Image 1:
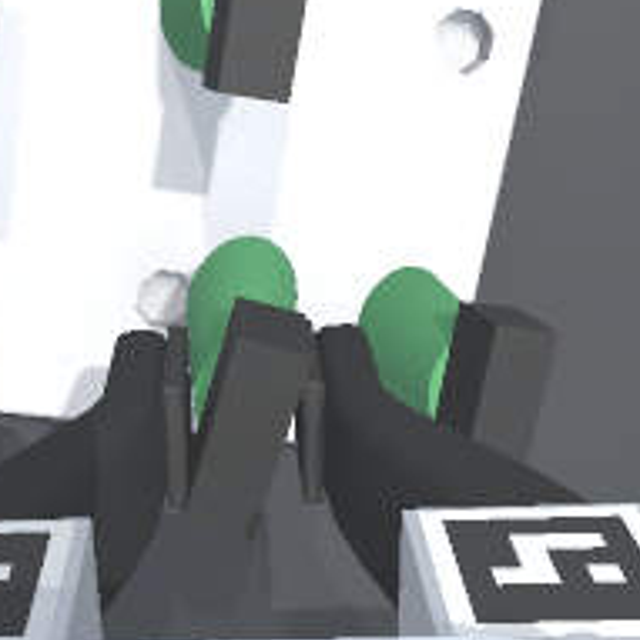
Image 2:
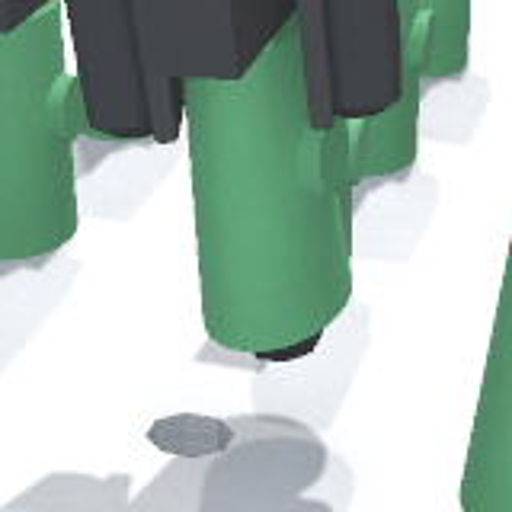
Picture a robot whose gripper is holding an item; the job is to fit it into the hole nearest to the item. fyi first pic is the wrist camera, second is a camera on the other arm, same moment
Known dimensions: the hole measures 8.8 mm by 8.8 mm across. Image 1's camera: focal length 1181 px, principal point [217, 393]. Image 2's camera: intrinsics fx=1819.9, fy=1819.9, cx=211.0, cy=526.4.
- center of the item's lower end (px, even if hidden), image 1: [240, 292]
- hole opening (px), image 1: [167, 300]
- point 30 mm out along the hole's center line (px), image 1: [193, 354]
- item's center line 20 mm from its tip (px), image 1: [242, 344]
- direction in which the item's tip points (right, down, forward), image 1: [0.01, -0.40, 0.91]
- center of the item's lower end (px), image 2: [283, 341]
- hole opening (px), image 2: [190, 434]
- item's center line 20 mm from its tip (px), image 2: [261, 170]
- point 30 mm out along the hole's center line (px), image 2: [197, 169]
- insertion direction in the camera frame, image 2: [-0.03, 0.84, 0.55]
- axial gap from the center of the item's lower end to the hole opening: 10 mm
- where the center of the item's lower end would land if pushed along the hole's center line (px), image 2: [278, 427]
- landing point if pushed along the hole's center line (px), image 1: [228, 277]

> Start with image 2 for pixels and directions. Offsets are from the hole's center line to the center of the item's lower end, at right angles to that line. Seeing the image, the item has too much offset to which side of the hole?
The right

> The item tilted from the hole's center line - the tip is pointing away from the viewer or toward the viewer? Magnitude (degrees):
away, 5 degrees

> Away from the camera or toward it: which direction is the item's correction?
Toward the camera.

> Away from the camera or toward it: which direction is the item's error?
Away from the camera.

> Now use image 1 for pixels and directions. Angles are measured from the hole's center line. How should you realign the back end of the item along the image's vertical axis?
Tilt it up
